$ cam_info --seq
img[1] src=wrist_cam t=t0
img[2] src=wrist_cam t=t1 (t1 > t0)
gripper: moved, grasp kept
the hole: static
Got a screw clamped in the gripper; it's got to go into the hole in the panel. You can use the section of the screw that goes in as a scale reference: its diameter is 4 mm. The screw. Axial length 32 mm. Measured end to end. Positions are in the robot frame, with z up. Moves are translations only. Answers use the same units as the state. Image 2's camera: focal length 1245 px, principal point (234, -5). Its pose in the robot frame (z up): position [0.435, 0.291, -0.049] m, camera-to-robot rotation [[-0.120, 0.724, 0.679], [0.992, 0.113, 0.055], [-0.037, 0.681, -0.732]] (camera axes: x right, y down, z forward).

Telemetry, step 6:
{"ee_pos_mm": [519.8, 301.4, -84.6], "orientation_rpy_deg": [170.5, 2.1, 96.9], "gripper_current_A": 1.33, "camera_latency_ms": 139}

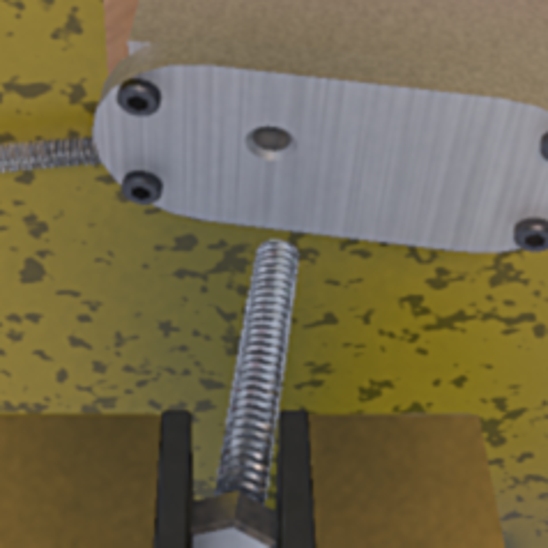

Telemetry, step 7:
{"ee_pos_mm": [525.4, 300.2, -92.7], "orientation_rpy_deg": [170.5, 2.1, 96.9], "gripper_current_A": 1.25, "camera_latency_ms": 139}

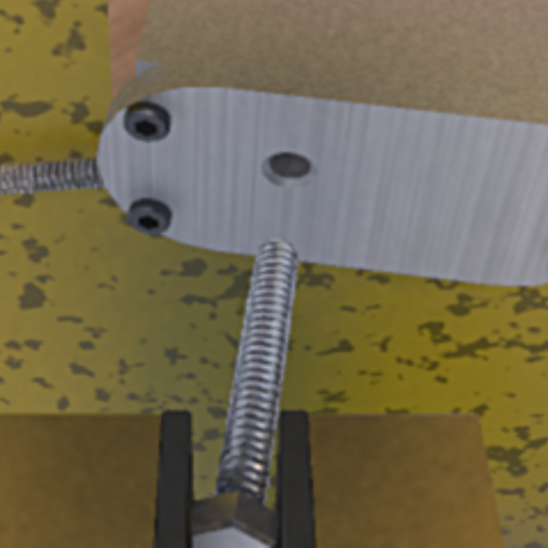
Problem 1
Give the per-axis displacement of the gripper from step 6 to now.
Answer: [5.6, -1.2, -8.1]
